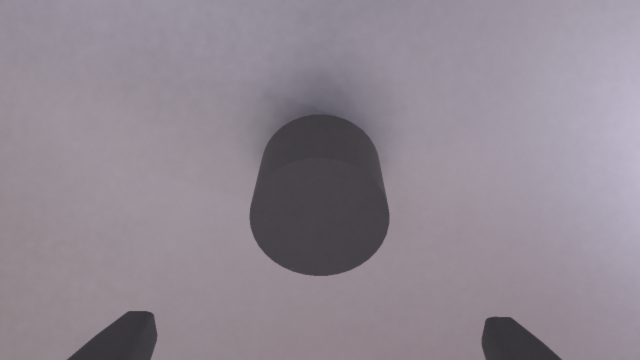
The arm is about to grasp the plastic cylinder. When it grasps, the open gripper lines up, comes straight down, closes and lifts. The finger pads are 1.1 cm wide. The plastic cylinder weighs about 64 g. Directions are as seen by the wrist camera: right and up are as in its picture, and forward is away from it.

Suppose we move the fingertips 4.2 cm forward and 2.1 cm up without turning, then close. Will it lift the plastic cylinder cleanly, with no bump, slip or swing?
No
